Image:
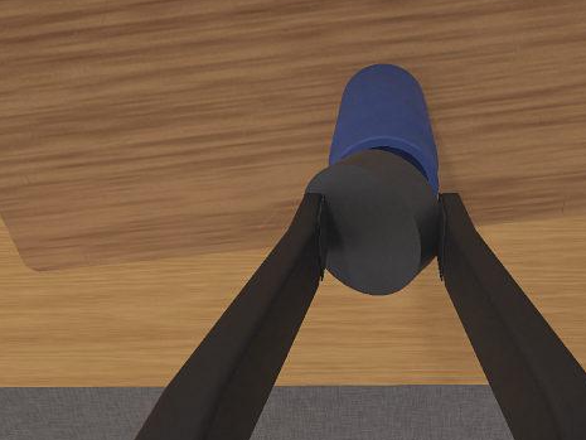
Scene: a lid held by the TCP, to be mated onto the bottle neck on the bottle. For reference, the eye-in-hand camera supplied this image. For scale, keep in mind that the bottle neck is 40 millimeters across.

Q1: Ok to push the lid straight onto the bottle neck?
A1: Not yet. Tilt the lid's tail end 32° right, pivoting on its leading end. Then guide it straight on.
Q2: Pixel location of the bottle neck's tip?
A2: (383, 189)
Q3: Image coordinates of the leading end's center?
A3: (384, 213)
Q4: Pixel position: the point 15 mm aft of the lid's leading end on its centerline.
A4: (358, 232)
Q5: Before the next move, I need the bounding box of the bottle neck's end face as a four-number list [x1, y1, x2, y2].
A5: [330, 138, 436, 235]
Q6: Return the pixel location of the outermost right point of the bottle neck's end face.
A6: (436, 188)
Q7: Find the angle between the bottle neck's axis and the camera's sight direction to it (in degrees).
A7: 25°
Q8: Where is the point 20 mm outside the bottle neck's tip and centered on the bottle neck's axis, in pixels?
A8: (383, 214)
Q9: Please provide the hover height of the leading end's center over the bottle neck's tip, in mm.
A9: 20 mm
